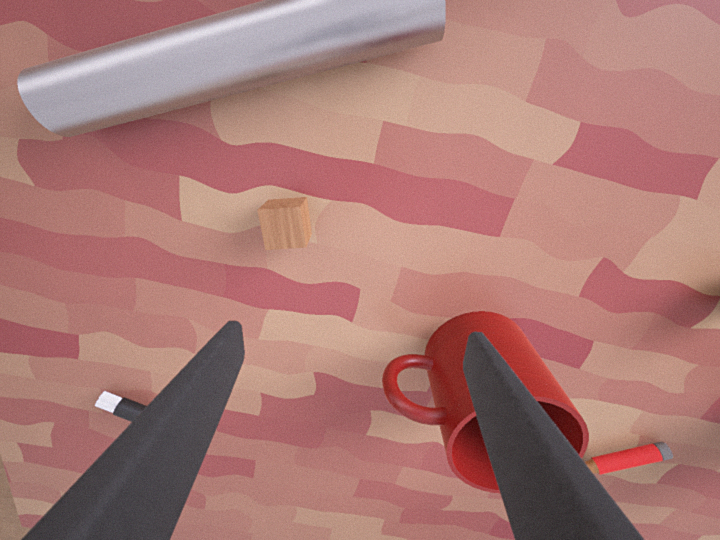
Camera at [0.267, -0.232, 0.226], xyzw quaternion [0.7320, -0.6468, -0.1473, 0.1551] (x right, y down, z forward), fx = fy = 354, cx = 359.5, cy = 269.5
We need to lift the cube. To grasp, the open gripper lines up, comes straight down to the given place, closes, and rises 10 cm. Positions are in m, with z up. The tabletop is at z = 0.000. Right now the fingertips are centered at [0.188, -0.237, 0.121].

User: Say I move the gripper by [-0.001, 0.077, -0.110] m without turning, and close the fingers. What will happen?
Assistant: A finger hits the cube on the way in.
